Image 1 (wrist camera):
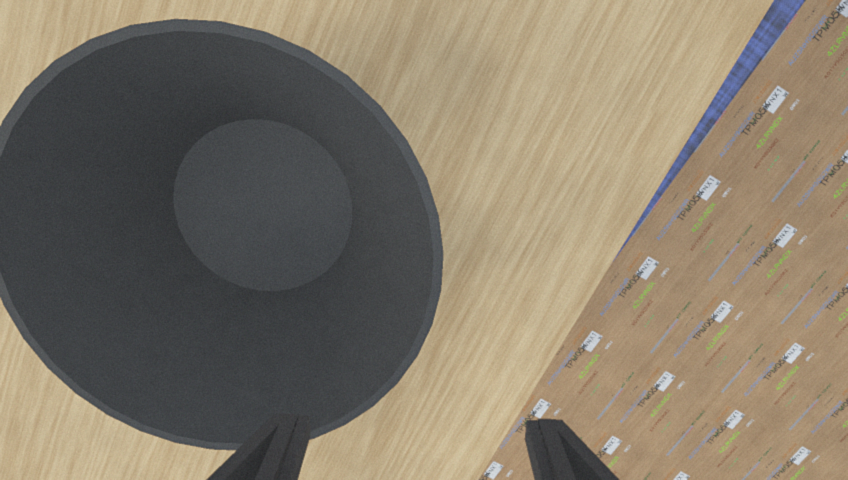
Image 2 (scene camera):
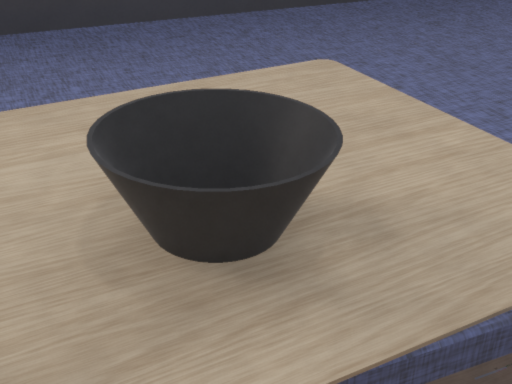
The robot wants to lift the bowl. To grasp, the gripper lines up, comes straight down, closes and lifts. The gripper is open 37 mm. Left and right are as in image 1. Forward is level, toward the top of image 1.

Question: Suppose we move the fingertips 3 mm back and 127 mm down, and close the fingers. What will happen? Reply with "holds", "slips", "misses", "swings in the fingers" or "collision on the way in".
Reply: swings in the fingers

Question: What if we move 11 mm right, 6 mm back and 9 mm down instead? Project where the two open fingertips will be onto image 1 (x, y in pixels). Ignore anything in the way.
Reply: [378, 422] and [574, 426]

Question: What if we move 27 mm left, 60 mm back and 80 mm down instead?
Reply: [283, 426] and [395, 428]

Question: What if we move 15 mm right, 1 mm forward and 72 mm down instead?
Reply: [410, 263] and [539, 265]

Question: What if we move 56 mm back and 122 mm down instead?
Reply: [375, 352] and [468, 353]

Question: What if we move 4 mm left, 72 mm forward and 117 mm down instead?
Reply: [350, 3] and [467, 6]
